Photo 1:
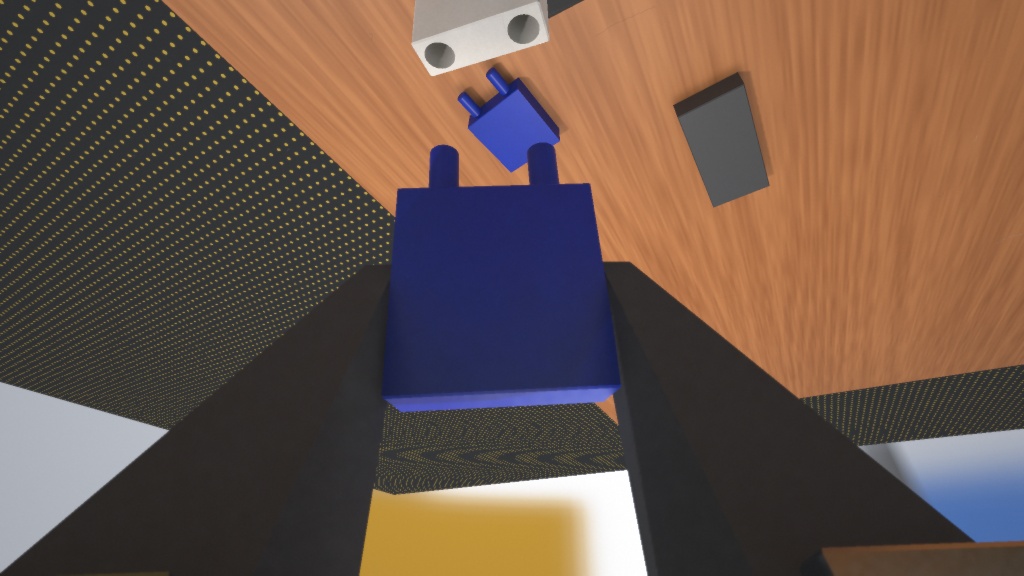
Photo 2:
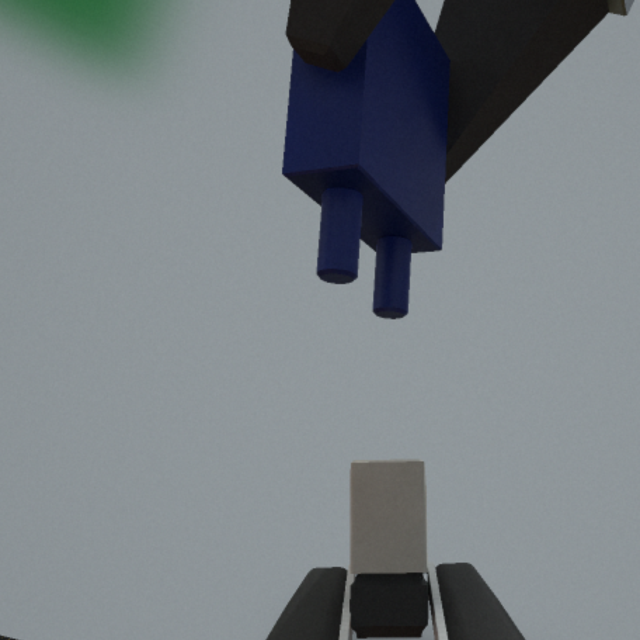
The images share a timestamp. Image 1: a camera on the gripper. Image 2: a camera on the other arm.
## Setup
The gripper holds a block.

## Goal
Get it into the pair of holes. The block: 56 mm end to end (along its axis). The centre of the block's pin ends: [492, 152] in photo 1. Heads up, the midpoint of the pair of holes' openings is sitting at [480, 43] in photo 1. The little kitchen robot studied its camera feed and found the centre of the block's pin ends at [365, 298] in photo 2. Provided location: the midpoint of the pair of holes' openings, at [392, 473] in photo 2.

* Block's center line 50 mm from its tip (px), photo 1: [502, 367]
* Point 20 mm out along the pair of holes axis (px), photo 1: [480, 107]
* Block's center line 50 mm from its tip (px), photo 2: [382, 36]
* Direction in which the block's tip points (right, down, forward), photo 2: [-0.05, 0.97, -0.22]
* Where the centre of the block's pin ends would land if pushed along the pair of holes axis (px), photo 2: [365, 472]
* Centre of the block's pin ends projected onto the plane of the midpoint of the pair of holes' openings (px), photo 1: [492, 55]
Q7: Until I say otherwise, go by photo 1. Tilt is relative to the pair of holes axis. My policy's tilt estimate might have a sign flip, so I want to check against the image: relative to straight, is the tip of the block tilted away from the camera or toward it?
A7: The tip is tilted away from the camera.
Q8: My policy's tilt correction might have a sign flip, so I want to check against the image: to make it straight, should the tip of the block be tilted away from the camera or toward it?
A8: The tip should be tilted toward the camera.
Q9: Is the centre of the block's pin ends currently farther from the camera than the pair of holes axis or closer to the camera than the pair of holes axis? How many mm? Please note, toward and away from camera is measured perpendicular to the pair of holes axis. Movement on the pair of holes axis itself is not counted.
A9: Farther, 3.5 mm
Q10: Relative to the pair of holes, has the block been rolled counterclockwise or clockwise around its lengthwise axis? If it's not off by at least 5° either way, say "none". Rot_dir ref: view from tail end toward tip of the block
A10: Clockwise
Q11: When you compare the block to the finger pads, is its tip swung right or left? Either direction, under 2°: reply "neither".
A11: neither
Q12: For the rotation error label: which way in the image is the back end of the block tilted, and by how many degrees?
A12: Right, 1.5°
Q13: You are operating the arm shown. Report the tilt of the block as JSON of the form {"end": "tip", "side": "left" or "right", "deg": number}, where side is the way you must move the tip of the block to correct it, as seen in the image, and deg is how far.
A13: {"end": "tip", "side": "right", "deg": 1.5}
